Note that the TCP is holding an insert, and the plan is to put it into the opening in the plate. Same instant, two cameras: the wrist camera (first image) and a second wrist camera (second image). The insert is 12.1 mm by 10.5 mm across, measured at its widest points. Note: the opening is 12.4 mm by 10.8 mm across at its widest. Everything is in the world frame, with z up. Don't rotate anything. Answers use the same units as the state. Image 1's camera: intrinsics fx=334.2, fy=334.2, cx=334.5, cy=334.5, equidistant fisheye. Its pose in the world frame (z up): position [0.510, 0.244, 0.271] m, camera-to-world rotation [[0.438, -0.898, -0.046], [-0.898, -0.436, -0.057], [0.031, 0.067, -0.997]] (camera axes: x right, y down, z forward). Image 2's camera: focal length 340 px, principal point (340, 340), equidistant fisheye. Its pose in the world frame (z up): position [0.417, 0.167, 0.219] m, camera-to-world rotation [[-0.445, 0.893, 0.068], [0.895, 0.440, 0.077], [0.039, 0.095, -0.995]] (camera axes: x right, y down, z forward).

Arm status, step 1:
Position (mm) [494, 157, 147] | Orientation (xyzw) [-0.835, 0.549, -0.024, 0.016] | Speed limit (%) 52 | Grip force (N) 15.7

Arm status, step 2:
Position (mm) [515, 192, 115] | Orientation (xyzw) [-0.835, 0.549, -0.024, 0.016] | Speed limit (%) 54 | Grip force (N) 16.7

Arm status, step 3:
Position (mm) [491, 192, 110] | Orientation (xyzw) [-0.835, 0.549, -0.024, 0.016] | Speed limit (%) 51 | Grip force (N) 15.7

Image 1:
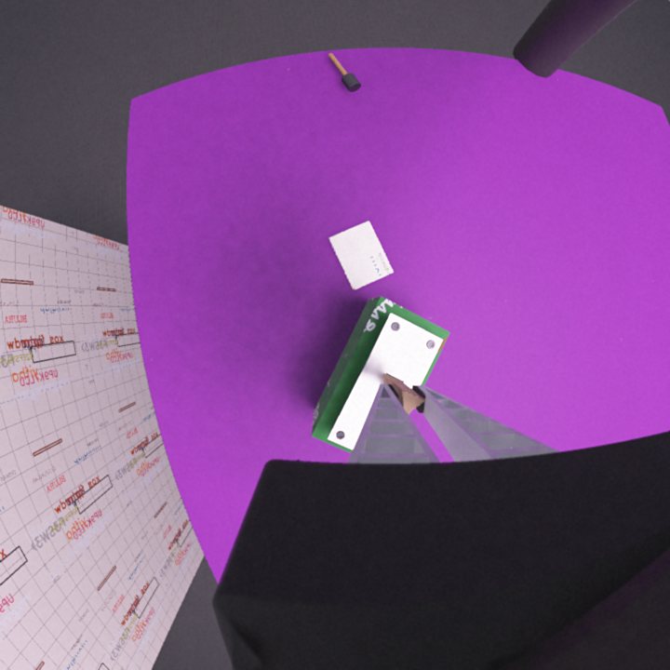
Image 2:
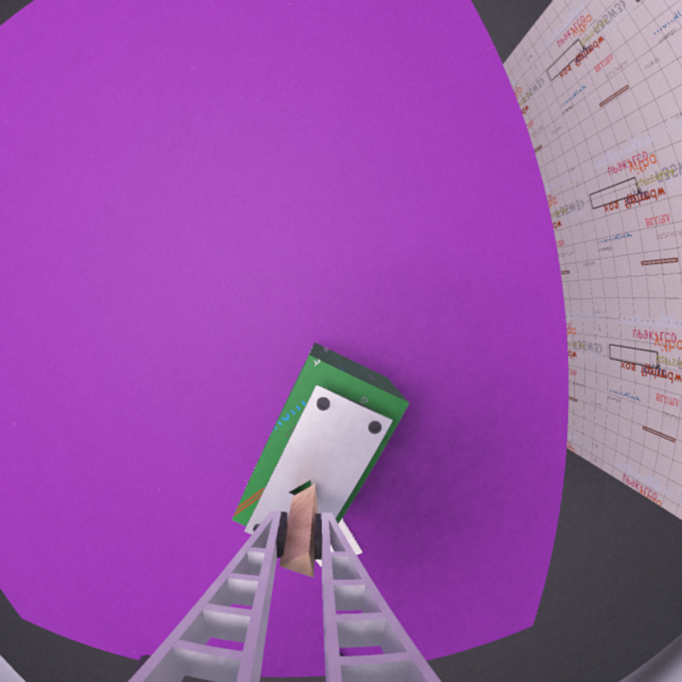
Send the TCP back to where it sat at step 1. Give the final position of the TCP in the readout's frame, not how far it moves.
[494, 157, 147]
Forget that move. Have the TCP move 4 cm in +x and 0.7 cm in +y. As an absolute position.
[531, 199, 110]
